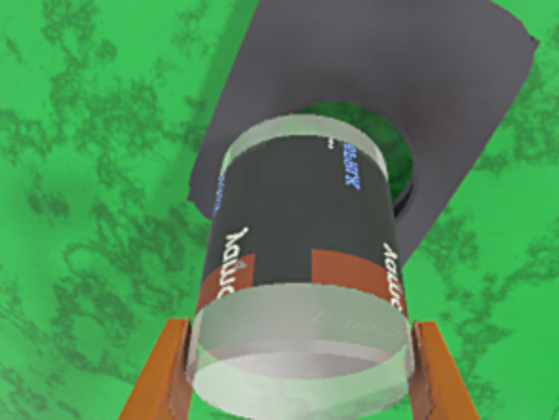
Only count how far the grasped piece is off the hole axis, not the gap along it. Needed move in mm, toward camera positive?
-8.4 mm
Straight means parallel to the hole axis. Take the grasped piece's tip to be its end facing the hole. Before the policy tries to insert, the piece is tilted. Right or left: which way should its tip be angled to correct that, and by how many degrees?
Right, 16 degrees
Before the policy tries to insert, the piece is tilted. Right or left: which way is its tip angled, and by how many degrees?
Left, 16 degrees
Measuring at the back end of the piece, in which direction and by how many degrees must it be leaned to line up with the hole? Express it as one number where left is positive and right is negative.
+16°
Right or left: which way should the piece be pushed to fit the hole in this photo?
It should be pushed to the right.
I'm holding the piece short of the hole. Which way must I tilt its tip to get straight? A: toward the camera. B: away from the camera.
B
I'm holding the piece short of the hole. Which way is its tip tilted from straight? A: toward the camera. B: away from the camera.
A
